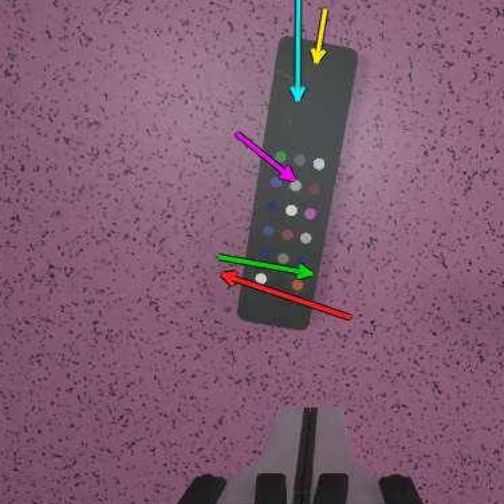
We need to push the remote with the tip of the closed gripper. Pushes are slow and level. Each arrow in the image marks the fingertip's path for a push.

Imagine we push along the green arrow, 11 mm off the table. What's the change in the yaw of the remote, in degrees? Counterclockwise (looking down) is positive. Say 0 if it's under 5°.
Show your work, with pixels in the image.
The push goes from [219, 257] to [310, 273].
In the image, it goes mostly right.
The center of mass is at [296, 189].
The push's line passes below the center of mass.
Pushing right, below the center of mass, turns it counterclockwise.
Answer: 30
